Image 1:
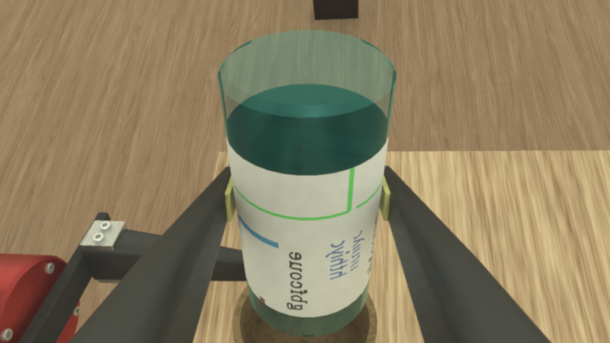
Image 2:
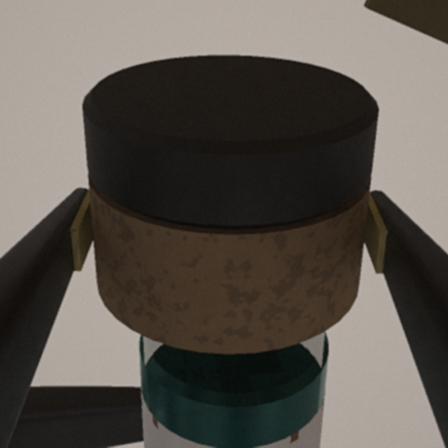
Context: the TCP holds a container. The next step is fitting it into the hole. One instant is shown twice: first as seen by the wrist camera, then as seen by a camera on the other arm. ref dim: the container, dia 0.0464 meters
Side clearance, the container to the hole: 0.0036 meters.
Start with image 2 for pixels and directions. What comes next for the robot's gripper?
It's lined up and straight, so push it straight in.
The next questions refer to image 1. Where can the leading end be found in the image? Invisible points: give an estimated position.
(307, 285)
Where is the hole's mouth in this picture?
(304, 316)
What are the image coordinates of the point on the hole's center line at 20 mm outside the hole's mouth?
(304, 286)
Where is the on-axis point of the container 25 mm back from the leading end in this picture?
(307, 242)
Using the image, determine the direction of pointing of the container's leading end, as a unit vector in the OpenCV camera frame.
[0.01, 0.77, 0.64]
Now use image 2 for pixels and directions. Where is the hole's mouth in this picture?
(228, 270)
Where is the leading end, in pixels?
(234, 332)
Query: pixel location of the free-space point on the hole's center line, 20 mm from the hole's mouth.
(227, 340)
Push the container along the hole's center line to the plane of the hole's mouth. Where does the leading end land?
(235, 267)
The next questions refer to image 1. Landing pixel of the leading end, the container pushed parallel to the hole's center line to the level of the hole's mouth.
(308, 313)
